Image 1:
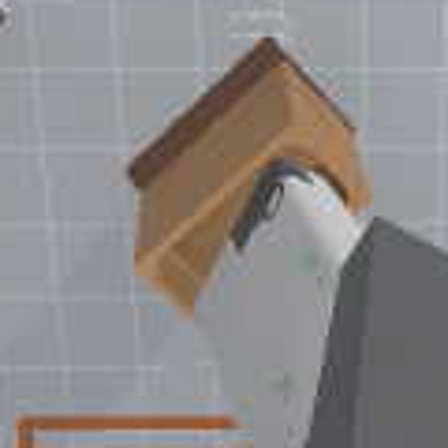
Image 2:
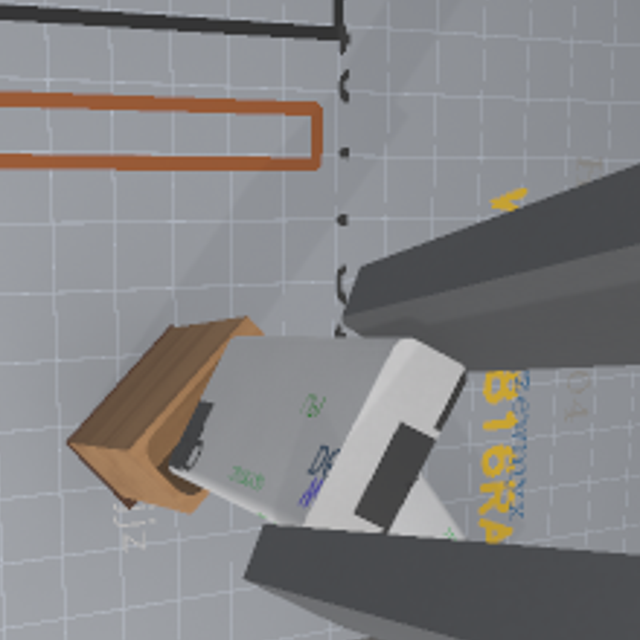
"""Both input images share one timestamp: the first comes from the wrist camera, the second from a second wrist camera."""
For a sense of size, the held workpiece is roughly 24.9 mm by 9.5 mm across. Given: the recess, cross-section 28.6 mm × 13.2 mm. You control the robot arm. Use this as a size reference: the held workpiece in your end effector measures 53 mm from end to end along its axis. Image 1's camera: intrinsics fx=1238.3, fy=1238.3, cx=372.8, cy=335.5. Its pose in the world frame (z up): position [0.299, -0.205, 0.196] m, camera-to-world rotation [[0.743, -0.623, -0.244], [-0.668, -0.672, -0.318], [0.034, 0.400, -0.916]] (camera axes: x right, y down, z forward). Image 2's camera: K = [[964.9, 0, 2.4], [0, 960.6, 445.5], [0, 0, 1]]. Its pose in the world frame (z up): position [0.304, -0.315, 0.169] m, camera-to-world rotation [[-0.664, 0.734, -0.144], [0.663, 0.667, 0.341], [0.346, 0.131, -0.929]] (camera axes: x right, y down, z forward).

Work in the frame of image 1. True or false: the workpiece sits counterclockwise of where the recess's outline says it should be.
True.

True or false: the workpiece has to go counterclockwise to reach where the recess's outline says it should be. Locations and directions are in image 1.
False.

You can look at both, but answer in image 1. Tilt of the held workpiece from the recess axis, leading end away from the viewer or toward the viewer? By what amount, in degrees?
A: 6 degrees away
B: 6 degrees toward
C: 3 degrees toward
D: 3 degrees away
D

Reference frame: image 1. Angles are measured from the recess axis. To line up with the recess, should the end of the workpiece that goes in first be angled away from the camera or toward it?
toward

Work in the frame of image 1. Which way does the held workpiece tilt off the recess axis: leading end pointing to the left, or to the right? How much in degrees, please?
9 degrees left

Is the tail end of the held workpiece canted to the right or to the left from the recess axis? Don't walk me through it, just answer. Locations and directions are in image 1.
right

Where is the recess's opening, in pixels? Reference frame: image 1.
[252, 234]

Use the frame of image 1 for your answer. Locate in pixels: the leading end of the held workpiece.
[260, 247]

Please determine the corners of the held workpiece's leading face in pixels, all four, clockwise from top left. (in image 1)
[271, 153], [332, 182], [249, 335], [189, 311]

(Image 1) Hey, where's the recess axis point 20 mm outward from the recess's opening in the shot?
[256, 299]

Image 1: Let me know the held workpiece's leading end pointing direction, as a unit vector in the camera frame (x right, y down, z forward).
[-0.27, -0.42, 0.87]

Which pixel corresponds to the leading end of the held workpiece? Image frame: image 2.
[223, 413]

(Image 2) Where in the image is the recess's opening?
[219, 414]

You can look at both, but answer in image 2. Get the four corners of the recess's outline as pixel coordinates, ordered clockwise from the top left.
[247, 326], [297, 380], [191, 503], [138, 450]

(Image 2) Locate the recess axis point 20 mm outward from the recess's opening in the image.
[284, 417]

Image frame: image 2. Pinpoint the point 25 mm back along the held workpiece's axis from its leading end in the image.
[284, 428]

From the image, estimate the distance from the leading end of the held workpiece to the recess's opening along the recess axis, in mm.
3.5

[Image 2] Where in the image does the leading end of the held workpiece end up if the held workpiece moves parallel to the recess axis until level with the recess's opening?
[213, 412]

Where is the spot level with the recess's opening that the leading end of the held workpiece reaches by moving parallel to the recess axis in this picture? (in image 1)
[259, 237]
